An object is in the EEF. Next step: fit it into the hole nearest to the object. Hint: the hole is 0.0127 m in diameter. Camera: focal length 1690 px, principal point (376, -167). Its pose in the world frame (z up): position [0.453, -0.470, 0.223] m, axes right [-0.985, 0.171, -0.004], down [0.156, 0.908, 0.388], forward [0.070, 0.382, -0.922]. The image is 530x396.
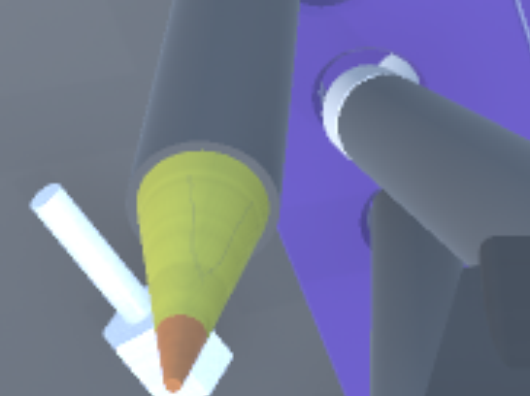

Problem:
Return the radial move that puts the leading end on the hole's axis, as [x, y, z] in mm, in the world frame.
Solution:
[-0.2, 0.4, 0.0]
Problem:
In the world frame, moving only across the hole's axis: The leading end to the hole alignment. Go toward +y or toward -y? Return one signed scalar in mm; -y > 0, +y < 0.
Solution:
0
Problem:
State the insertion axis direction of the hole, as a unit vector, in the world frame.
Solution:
[0.00, 0.00, -1.00]
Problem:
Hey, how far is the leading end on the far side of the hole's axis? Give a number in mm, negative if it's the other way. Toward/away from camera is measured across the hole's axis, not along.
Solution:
0
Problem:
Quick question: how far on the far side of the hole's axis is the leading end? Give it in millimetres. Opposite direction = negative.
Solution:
0
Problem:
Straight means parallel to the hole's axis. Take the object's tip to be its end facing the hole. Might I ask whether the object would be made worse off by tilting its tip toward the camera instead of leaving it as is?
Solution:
No
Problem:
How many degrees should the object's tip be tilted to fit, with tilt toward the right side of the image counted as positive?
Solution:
10°
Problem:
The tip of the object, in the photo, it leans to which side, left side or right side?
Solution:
left
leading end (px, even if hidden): (367, 111)
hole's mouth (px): (370, 97)
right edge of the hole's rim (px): (421, 98)
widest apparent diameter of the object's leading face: 78 px
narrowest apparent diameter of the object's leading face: 75 px
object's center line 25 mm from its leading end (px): (407, 138)
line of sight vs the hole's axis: 32°
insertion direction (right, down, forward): [0.00, -0.39, 0.92]
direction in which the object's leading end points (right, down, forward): [-0.18, 0.04, 0.98]
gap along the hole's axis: 4 mm
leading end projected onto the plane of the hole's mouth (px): (368, 95)
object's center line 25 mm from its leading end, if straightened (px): (365, 235)
